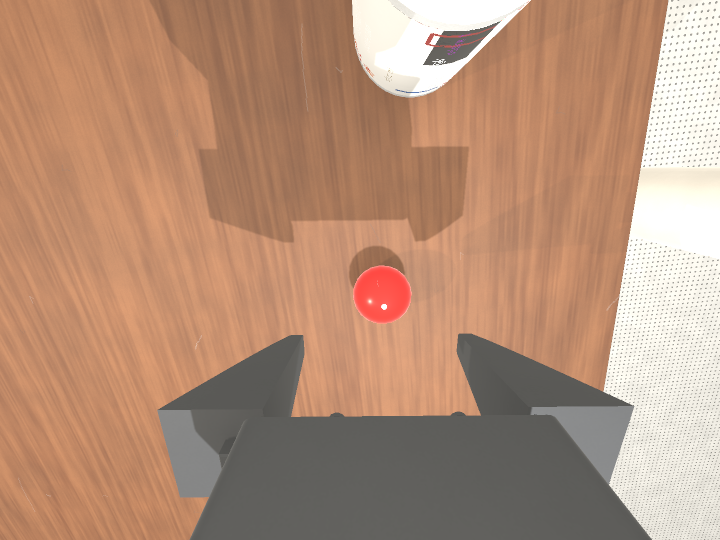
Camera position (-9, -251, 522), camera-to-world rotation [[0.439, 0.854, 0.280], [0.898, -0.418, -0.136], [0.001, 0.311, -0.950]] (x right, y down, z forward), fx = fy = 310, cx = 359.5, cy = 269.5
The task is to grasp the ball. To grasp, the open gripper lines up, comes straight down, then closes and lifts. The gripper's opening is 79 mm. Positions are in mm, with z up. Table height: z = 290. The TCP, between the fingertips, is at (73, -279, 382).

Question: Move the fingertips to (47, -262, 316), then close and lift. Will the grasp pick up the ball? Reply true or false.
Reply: false
